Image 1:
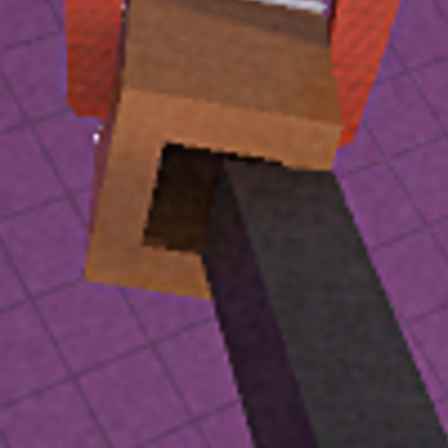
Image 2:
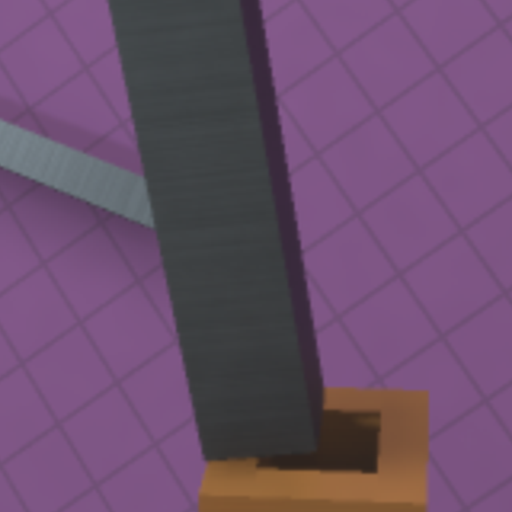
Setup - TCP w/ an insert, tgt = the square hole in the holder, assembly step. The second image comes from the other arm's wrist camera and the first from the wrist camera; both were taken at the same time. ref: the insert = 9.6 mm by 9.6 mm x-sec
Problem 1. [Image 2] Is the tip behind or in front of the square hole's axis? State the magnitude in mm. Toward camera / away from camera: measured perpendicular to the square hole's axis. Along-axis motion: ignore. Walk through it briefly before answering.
Image 2: tip at (266, 428), square hole at (320, 439)
Image 1: tip at (266, 214), square hole at (211, 203)
Let g be the gap along the axis, d the offset away from image 2's camera, and s the offset to the right in image 2
s ≈ -4.7 mm
In image 2 it looks 0.9 mm out along the axis: 0.86 g + 0.52 d + 0.01 s = 0.9
In image 1 it looks 1.0 mm out along the axis: 0.47 g + 0.87 d - 0.11 s = 1.0
Solving: g = 1.1 mm, d = -0.1 mm
Answer: 0.1 mm in front
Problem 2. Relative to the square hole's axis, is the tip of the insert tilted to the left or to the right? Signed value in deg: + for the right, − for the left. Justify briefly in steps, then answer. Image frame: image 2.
Tip at (266, 428)
30 mm back along its center line: (205, 98)
If it were straight, that would be at (260, 96)
The difference has a component of 55.2 px to the left
At about 12.81 px/mm, that's 55.2 / 12.81 = 4.3 mm
Its rear end leans asin(4.3 / 30) = 8° that way, so its tip points to the right
Answer: 8
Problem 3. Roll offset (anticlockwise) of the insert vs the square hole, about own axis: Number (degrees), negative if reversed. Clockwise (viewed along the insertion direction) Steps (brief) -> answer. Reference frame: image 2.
Across its tip, its midline runs from (212, 433) to (321, 423)
Matched to the square hole, that would run from (212, 433) to (321, 423)
So it's rolled about 0°
Answer: 0
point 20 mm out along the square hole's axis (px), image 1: (214, 328)
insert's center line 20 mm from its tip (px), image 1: (312, 344)
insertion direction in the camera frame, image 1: [-0.12, -0.40, 0.91]
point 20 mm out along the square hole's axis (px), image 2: (320, 227)
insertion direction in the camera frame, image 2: [0.00, 0.91, 0.40]
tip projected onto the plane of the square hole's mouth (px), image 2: (267, 440)
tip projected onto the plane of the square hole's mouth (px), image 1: (266, 207)
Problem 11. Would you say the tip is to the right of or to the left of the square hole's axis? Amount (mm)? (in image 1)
4.6 mm right
